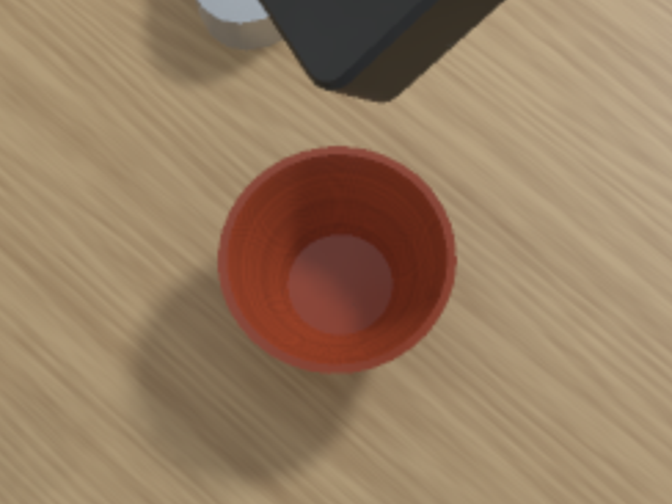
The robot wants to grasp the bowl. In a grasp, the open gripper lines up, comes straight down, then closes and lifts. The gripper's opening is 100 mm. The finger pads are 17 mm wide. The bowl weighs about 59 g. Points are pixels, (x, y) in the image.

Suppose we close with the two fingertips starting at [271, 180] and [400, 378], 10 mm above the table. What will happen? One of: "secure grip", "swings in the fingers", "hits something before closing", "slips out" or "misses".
secure grip
